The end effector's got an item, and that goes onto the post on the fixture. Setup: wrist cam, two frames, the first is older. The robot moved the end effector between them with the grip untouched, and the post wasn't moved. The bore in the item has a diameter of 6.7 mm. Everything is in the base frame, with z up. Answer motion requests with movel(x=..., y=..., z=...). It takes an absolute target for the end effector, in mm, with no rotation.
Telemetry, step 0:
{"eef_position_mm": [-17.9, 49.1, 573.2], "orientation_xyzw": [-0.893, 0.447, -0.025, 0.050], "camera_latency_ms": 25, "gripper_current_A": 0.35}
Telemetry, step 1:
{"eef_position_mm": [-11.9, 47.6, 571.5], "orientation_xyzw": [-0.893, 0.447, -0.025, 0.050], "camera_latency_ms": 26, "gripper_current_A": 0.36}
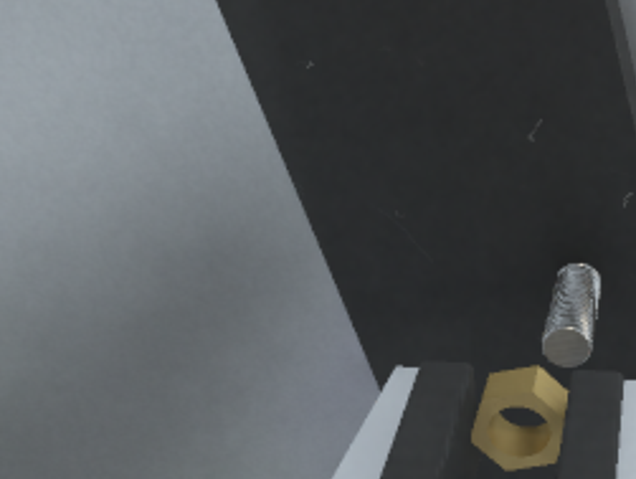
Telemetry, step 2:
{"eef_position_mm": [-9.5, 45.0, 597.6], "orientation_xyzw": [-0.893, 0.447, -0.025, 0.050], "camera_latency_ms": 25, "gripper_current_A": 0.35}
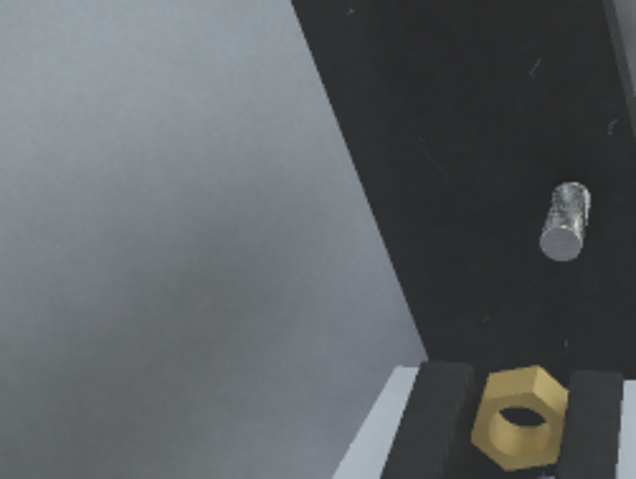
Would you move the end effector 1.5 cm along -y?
movel(x=-9.5, y=30.0, z=597.6)
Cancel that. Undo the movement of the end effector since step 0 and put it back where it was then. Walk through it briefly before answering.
Now at [-9.5, 45.0, 597.6]
Move by [-8.4, 4.1, -24.4]
x: -9.5 - 8.4 = -17.9
y: 45.0 + 4.1 = 49.1
z: 597.6 - 24.4 = 573.2
Answer: movel(x=-17.9, y=49.1, z=573.2)
